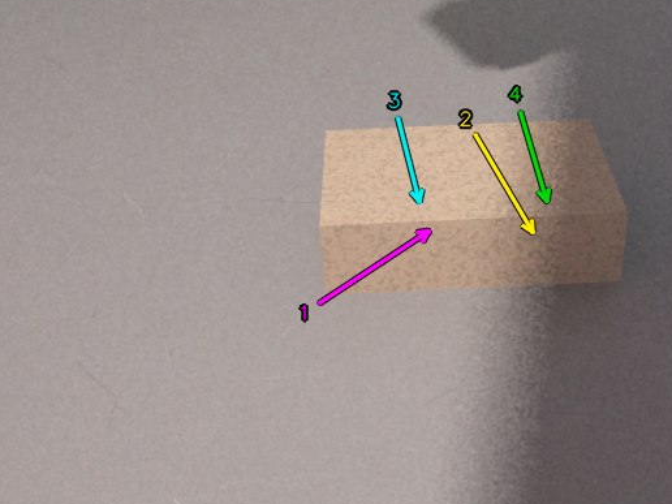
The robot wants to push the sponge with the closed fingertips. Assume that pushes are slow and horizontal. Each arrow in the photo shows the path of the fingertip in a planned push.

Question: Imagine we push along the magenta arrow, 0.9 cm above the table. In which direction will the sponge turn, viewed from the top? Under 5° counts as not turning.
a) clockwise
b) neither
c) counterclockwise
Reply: a
